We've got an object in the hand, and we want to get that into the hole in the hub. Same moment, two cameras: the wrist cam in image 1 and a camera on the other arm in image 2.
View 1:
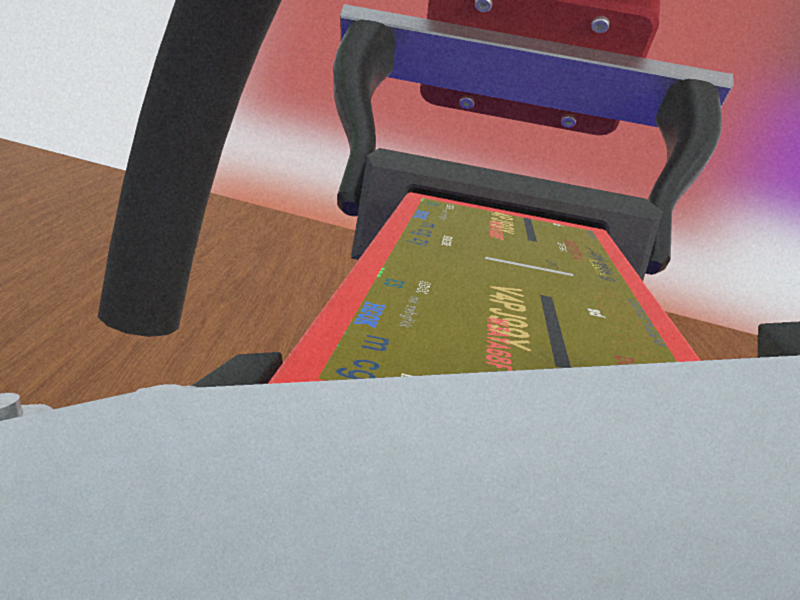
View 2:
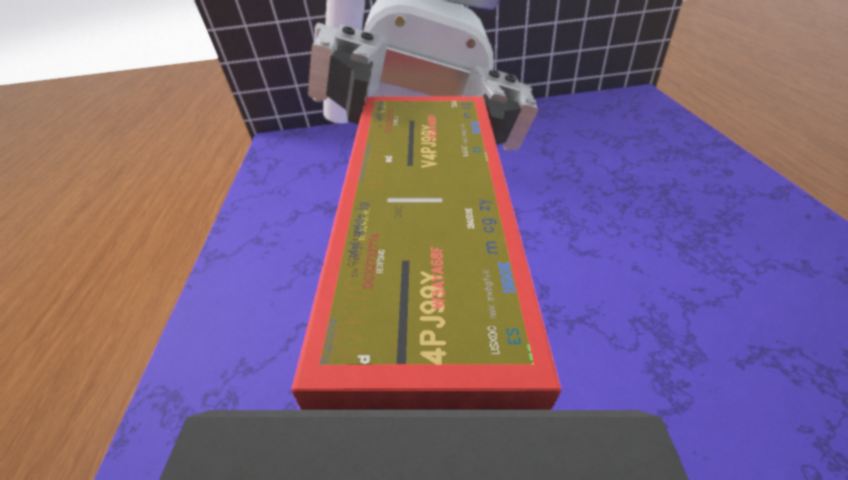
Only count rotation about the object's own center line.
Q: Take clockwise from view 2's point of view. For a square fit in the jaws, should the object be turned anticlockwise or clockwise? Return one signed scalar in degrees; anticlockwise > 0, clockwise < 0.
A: -15.7
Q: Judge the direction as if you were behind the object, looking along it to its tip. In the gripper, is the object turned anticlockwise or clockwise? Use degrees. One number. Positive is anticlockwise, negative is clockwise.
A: -15.7
